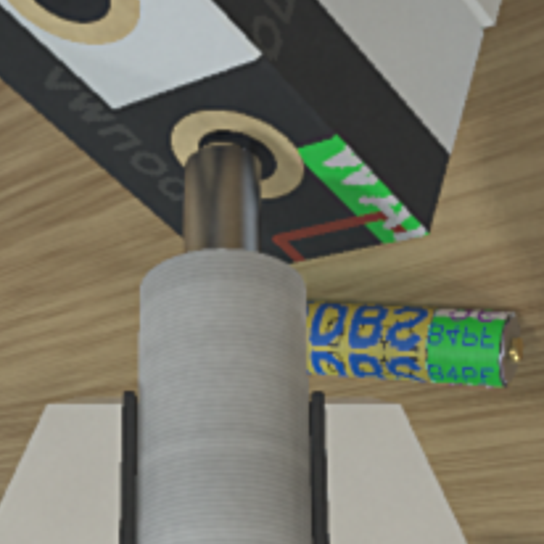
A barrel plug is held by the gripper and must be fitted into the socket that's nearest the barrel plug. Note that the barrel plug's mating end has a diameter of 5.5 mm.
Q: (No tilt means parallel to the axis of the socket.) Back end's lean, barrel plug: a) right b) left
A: a
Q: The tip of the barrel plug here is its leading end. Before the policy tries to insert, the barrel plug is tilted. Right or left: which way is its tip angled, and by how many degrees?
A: Left, 16 degrees
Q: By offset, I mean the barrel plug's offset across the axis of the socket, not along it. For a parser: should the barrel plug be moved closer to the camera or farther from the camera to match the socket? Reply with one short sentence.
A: It should be moved farther from the camera.
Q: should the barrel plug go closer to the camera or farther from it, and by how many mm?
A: farther from the camera, 3.0 mm
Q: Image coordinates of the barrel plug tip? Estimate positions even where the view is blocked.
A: [222, 157]
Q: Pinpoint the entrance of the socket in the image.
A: [237, 156]
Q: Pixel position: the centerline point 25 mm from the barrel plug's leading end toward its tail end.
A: [223, 479]
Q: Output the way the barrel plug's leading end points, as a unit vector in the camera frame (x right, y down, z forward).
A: [0.00, -0.94, 0.33]
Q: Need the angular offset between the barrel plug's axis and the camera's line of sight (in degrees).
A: 55 deg
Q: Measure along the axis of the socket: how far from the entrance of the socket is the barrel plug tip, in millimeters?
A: 2.6 mm
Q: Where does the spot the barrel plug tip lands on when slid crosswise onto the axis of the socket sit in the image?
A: [227, 184]
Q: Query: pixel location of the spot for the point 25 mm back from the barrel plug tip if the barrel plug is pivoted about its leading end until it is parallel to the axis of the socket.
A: [119, 465]
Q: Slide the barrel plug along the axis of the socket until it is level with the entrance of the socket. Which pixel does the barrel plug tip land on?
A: [232, 128]
